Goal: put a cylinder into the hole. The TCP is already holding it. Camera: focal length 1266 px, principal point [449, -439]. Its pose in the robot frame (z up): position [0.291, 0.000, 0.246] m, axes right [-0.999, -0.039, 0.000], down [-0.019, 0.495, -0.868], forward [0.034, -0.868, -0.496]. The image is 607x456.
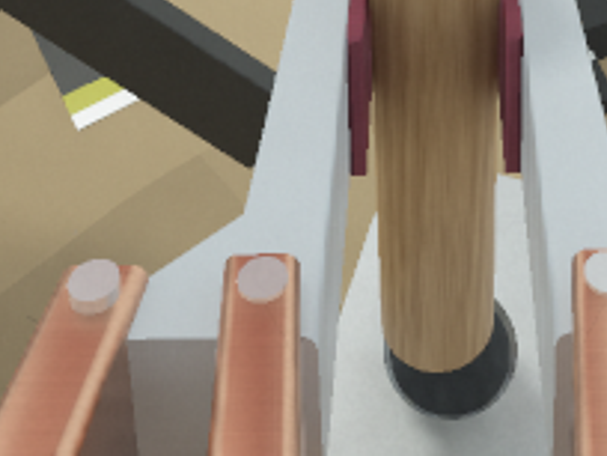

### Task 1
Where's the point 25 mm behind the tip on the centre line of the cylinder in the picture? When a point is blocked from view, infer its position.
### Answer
[436, 197]

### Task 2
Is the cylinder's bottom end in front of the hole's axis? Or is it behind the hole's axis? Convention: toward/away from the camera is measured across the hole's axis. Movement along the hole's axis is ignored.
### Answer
Behind

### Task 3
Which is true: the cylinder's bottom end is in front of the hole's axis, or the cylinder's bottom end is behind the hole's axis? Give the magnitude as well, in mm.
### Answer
1.1 mm behind

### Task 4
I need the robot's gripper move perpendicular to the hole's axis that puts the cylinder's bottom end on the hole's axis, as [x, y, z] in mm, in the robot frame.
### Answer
[-2.0, 1.0, 0.0]

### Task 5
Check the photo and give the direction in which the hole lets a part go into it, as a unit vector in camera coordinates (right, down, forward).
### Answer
[0.00, 0.87, 0.50]

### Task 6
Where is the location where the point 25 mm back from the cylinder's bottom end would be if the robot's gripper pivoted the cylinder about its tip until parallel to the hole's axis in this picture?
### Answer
[436, 214]

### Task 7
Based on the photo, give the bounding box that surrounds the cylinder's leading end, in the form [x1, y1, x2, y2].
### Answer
[381, 265, 493, 371]

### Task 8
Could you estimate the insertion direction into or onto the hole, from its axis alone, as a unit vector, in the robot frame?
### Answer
[0.00, 0.00, -1.00]

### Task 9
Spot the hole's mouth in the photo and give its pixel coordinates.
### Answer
[450, 347]

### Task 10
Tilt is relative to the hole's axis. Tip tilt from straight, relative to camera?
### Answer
6.2° toward the camera.

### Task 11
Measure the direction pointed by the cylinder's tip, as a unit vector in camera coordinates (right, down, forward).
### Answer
[0.00, 0.92, 0.40]

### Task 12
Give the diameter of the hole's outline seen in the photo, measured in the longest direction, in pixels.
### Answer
125

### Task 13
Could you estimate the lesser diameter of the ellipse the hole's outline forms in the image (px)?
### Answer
120

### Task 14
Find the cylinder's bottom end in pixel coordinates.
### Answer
[437, 316]

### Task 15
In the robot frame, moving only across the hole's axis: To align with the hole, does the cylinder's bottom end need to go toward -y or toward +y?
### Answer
+y

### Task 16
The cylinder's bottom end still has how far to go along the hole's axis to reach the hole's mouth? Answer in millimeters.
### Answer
6.3 mm

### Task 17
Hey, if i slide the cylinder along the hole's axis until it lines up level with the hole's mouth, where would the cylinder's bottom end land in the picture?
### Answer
[437, 340]

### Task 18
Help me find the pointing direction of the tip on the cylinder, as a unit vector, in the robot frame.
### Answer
[-0.01, 0.11, -0.99]

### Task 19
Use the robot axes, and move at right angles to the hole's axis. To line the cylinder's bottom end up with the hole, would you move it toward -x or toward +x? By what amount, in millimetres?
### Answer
2.0 mm -x

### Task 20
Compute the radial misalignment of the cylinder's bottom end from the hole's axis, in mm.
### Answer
2.3
